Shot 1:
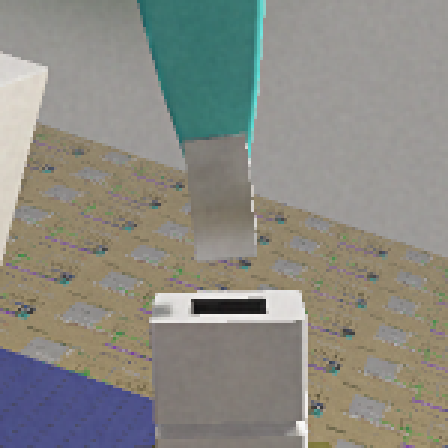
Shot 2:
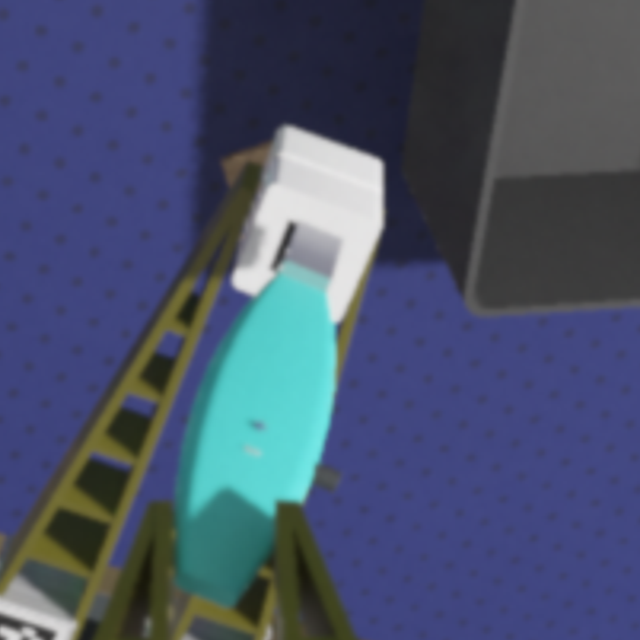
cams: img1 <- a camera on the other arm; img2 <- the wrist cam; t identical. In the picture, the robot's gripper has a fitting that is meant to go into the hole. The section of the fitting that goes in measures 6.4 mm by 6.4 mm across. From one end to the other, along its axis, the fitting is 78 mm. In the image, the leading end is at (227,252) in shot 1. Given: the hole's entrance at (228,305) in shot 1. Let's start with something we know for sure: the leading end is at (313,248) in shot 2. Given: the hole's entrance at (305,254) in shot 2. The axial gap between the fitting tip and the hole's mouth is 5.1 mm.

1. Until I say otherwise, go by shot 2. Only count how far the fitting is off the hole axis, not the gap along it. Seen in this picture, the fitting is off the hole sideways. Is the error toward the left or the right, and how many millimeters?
Toward the right, 0.9 mm
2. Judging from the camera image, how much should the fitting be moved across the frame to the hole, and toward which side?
0.9 mm toward the left
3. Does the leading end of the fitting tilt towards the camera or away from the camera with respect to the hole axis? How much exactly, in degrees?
towards, 2 degrees
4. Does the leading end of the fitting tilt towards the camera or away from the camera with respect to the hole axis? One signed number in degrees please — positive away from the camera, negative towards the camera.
-2
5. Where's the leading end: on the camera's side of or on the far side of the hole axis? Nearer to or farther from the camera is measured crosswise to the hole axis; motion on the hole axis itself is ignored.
camera's side
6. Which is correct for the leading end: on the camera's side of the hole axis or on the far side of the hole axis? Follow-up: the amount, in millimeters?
camera's side, 3.1 mm
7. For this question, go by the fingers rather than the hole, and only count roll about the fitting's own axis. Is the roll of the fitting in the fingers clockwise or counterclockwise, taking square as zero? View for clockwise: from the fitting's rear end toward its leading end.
clockwise
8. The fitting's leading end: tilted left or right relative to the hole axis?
right
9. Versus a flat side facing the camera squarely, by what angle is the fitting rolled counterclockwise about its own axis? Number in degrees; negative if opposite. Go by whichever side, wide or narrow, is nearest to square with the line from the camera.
-6
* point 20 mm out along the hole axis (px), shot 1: (223,113)
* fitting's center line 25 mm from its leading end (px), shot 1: (202,12)
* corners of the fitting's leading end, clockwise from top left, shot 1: (198,248), (257,242), (257,257), (196,262)
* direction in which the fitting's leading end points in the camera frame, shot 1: [0.10, 0.93, 0.36]
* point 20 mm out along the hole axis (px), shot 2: (298,318)
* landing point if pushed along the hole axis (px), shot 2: (314,233)
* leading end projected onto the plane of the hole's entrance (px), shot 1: (228,299)
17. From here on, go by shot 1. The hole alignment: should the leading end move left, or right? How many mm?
0.0 mm
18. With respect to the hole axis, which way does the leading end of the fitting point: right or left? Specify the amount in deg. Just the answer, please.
right, 4 degrees
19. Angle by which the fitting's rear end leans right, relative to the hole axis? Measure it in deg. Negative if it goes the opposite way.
-4
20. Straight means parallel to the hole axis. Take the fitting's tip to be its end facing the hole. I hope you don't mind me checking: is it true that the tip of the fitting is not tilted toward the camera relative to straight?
Yes
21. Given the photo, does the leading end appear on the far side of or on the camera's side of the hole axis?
far side
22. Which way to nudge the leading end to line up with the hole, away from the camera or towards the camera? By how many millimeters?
towards, 3.3 mm
